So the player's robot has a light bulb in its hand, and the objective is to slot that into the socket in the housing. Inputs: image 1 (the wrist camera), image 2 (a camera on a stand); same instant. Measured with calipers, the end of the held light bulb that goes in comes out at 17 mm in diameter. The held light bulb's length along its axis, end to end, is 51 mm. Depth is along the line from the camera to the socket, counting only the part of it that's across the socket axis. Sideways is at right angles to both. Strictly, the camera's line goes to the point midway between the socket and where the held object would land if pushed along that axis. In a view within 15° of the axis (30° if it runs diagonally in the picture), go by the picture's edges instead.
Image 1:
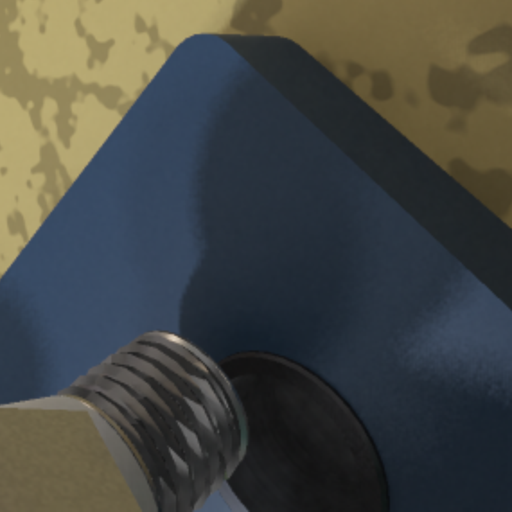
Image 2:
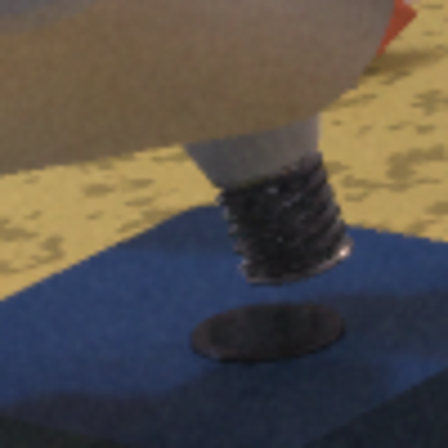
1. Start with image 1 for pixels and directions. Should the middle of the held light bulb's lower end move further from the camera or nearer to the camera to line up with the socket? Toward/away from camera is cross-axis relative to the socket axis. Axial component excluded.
nearer

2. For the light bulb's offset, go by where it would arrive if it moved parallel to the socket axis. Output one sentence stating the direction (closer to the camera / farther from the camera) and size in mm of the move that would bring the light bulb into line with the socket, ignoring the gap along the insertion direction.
Move it 1.6 mm closer to the camera.
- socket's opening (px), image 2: (266, 328)
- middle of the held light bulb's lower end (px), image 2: (300, 265)
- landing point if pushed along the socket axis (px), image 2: (305, 304)

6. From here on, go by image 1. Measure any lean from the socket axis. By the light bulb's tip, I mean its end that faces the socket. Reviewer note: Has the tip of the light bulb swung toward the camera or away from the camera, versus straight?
The tip has swung 10° toward the camera.

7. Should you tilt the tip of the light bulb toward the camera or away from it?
away
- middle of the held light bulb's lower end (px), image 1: (187, 396)
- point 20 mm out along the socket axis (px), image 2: (250, 198)
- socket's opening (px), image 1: (279, 456)
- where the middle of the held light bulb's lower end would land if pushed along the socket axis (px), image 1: (215, 380)

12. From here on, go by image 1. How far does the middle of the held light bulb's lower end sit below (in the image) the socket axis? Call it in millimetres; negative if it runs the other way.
-9.8

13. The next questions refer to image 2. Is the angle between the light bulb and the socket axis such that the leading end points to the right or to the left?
right

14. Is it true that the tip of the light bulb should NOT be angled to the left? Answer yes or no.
no

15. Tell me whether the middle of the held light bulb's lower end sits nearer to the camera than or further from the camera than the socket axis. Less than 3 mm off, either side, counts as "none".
further
